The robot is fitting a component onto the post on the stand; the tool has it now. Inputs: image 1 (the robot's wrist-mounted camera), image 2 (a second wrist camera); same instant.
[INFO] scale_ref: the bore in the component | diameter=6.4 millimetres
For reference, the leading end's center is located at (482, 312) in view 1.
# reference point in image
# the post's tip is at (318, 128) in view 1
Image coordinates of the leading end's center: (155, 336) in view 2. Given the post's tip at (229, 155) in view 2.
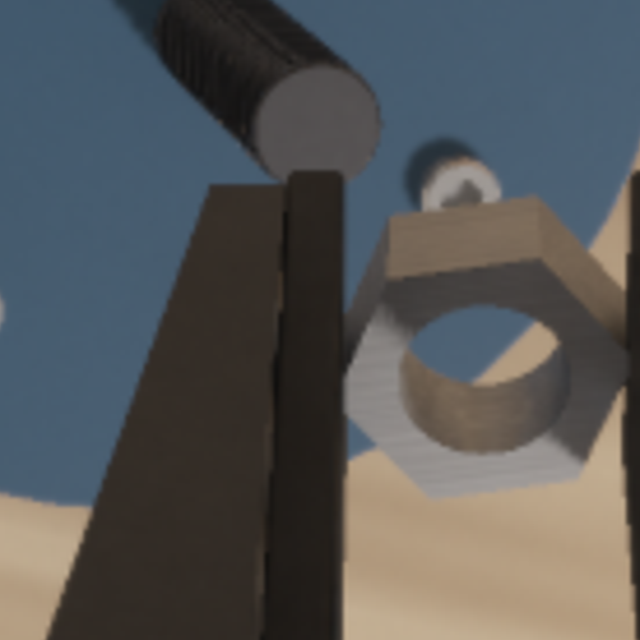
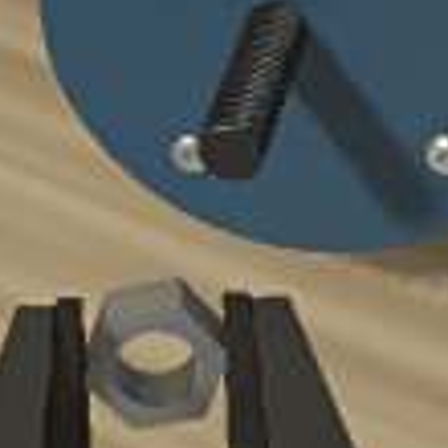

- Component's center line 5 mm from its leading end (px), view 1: (484, 379)
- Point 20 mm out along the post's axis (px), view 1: (448, 250)
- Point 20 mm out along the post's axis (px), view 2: (170, 309)
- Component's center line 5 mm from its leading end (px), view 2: (156, 369)
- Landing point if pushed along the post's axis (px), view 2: (228, 144)
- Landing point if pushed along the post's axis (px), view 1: (318, 155)
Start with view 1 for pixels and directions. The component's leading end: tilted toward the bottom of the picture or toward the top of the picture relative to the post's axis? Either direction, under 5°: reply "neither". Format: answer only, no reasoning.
Up
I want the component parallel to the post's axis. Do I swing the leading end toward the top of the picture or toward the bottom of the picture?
Down
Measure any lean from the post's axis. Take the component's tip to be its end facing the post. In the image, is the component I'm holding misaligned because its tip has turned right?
Yes
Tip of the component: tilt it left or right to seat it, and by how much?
Left by 15°
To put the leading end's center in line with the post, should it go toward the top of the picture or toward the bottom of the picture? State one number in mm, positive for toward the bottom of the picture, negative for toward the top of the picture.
-1.2
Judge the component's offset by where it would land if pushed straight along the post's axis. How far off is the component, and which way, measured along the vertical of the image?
1.2 mm toward the bottom
